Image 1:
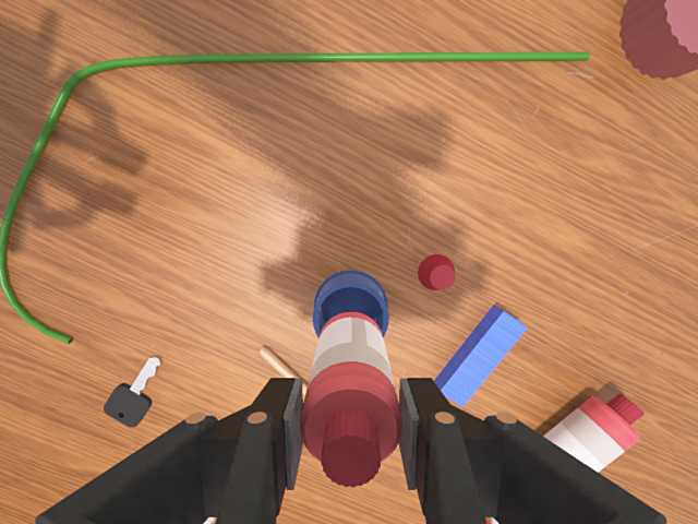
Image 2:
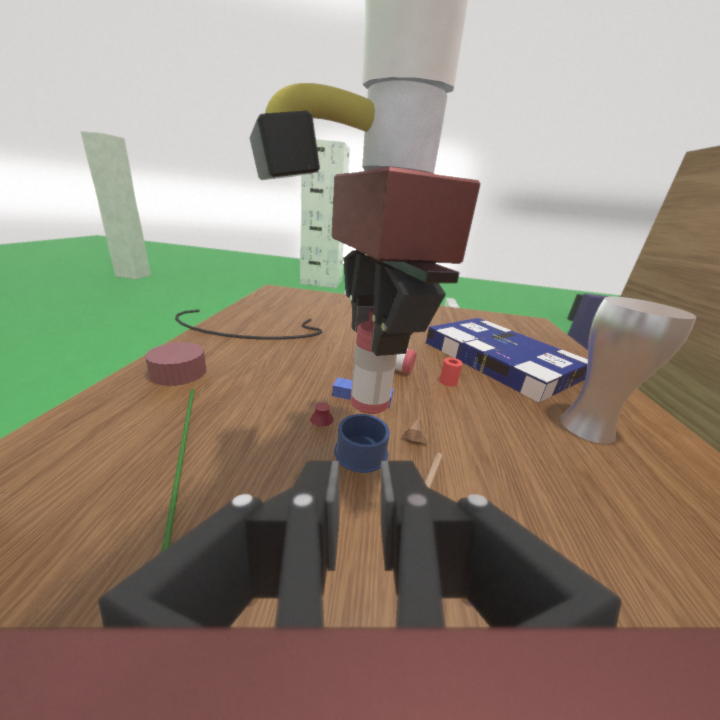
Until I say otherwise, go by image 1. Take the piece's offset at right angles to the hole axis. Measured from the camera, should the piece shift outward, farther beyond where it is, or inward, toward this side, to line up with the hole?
Inward
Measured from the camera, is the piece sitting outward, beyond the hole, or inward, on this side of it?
Outward
